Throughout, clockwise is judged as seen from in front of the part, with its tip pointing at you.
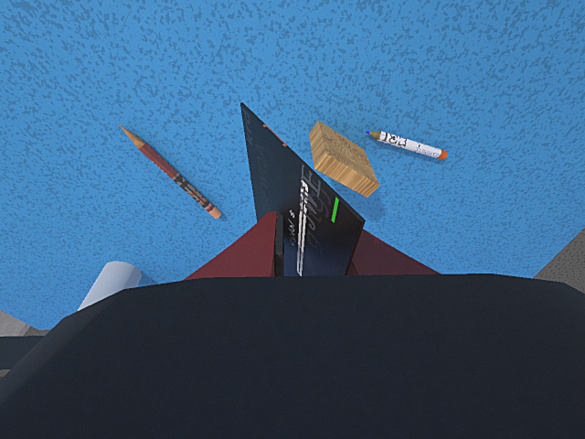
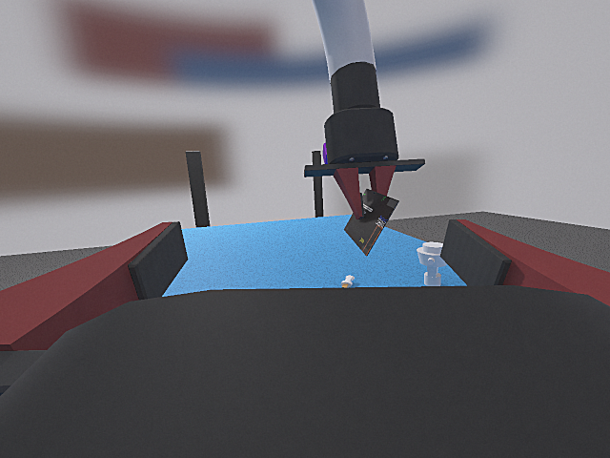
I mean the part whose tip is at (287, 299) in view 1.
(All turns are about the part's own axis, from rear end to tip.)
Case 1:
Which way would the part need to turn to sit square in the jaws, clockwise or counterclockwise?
Counterclockwise
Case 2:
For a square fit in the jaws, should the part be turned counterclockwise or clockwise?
Counterclockwise
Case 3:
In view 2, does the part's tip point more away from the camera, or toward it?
Toward
